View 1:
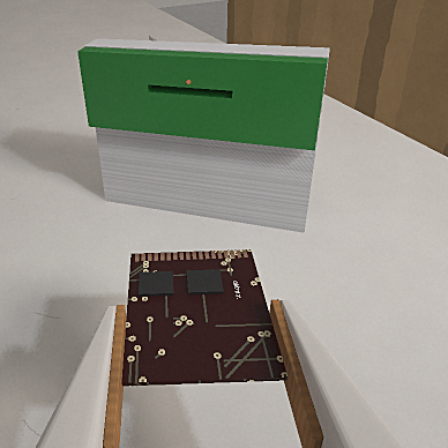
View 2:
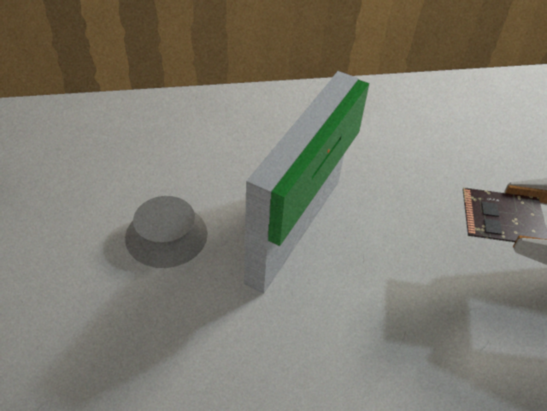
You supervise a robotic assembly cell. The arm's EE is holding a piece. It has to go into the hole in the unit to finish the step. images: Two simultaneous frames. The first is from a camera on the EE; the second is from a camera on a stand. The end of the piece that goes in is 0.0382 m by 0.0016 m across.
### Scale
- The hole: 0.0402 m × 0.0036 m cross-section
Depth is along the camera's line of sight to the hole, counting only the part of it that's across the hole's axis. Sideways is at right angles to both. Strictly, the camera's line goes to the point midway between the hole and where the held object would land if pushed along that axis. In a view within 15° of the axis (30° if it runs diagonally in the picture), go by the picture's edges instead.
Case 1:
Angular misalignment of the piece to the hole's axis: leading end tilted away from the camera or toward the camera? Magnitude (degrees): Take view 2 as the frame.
14° toward

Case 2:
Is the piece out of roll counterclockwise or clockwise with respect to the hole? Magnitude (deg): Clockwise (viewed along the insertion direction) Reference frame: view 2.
1° clockwise

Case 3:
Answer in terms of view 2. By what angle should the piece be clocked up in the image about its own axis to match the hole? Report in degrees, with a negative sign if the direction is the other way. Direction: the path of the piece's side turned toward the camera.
-1

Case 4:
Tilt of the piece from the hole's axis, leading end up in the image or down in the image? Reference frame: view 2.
down

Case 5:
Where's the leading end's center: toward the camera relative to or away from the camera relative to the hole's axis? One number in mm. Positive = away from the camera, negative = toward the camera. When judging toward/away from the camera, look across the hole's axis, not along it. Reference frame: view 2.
32.8

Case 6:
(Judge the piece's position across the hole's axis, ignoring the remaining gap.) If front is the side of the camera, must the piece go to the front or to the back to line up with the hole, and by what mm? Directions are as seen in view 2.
To the front, 32.8 mm.
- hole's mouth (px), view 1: (188, 91)
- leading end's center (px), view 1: (191, 253)
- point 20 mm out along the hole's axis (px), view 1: (175, 107)
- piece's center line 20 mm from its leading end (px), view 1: (195, 299)
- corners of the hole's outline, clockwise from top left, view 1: (147, 84), (232, 90), (232, 98), (148, 92)
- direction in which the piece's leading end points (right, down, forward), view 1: [-0.02, -0.49, 0.87]
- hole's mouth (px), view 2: (327, 156)
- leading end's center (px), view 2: (465, 210)
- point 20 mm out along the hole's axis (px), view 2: (358, 169)
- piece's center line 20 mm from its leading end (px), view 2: (499, 215)
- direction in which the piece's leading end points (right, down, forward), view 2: [-0.99, -0.13, 0.08]
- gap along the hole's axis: 82.1 mm
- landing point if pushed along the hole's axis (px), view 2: (338, 160)
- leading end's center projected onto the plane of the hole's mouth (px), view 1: (239, 140)

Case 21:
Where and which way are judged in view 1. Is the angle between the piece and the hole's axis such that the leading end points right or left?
left

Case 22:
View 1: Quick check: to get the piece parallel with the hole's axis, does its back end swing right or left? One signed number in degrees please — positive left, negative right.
17
